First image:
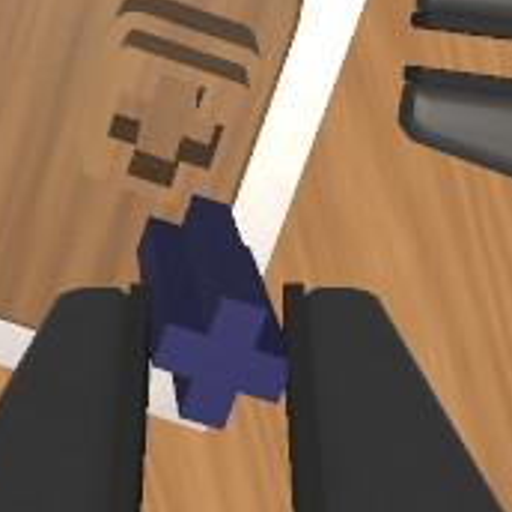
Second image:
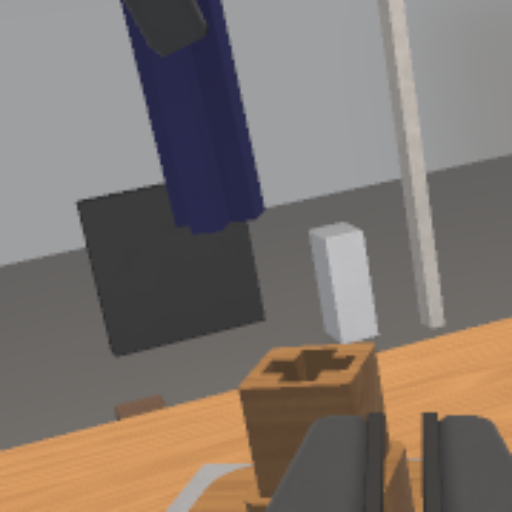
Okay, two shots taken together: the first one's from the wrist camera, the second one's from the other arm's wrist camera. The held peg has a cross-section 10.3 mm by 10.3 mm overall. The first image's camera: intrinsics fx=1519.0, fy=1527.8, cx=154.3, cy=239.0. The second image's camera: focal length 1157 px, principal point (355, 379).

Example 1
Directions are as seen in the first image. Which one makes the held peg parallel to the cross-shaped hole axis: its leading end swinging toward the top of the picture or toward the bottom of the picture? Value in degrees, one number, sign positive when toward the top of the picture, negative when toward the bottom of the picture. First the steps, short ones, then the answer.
Leading end at (193, 248)
30 mm back along its center line: (222, 360)
If it were straight, that would be at (191, 351)
The difference has a component of 9.9 px toward the bottom of the picture
At about 12.42 px/mm, that's 9.9 / 12.42 = 0.8 mm
Its tail end leans asin(0.8 / 30) = 2° that way, so its leading end points toward the top of the picture
So: -2
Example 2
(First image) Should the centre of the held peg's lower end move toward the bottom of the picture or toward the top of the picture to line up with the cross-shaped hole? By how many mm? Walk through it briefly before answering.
Leading end at (193, 248), cross-shaped hole at (165, 131)
Gap along the axis ≈ 21.5 mm
Pushed straight in, it lands at (194, 197)
Its miss has a component of 66.2 px toward the bottom of the picture
Scale that way ≈ 9.05 px/mm
Offset = 66.2 / 9.05 = 7.3 mm
So: Up, 7.3 mm
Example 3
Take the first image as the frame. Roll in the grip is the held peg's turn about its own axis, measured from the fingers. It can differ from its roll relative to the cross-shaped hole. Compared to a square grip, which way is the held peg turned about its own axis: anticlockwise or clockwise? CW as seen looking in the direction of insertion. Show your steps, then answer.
Across its leading end, its midline runs from (142, 233) to (243, 264)
Square in the fingers, that would run from (139, 250) to (246, 247)
So it's rolled about 19° clockwise
So: Clockwise
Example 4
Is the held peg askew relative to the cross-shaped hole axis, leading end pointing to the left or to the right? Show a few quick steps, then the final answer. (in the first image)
Leading end at (193, 248)
30 mm back along its center line: (222, 360)
If it were straight, that would be at (191, 351)
The difference has a component of 31.2 px to the right
At about 13.04 px/mm, that's 31.2 / 13.04 = 2.4 mm
Its tail end leans asin(2.4 / 30) = 5° that way, so its leading end points to the left
So: Left
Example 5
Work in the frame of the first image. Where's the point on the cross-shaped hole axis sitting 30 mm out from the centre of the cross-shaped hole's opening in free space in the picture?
(157, 193)
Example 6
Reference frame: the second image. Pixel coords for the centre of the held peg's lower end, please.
(220, 218)
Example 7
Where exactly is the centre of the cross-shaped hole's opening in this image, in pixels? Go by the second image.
(308, 365)
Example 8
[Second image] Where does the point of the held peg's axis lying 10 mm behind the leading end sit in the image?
(202, 137)
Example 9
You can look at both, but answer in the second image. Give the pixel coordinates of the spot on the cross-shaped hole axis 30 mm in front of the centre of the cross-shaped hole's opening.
(268, 134)
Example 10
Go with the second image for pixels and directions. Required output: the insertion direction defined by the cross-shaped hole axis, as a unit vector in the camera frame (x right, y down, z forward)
[0.15, 0.93, 0.35]
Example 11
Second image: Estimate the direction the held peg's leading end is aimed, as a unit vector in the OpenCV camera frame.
[0.17, 0.89, 0.42]
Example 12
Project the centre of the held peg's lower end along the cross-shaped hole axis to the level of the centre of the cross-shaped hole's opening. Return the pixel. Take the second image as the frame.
(252, 382)
